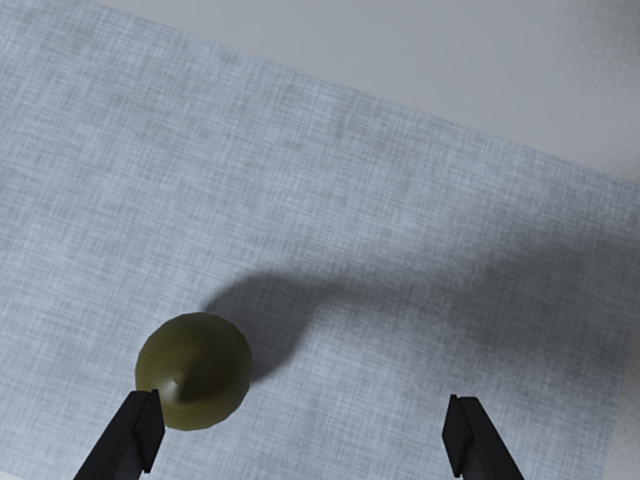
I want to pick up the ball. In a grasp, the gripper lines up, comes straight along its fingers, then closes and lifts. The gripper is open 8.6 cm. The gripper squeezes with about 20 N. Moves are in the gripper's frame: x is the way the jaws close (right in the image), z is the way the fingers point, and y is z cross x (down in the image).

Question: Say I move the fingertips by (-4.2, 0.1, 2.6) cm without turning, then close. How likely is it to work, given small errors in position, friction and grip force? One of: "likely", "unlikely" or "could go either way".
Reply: likely

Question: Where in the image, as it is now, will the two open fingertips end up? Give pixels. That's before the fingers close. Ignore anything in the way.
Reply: (66, 352) and (308, 357)

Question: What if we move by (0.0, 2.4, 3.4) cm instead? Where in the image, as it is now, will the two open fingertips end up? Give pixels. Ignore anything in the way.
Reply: (197, 385) and (412, 389)
